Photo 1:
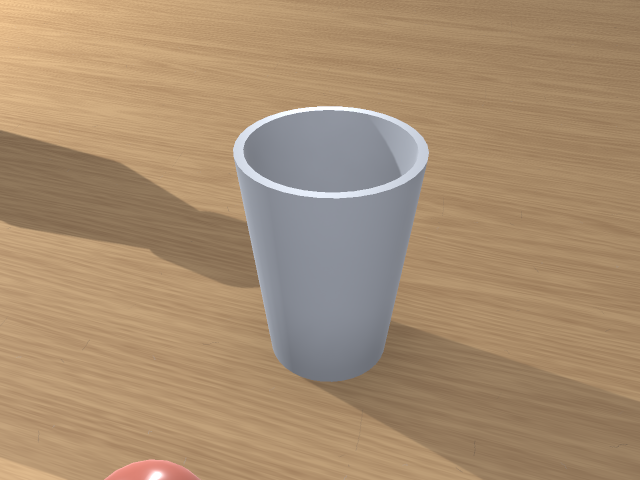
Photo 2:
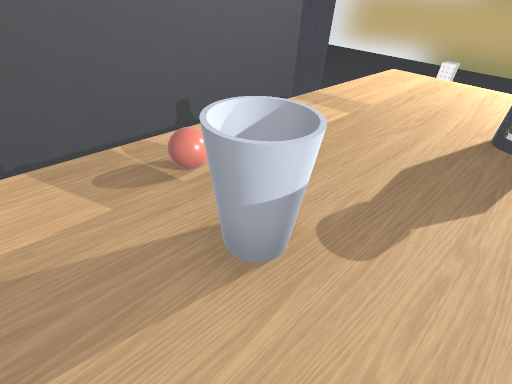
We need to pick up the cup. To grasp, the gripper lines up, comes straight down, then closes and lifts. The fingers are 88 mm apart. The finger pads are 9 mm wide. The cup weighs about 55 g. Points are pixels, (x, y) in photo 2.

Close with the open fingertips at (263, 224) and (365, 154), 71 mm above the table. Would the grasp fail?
Yes.
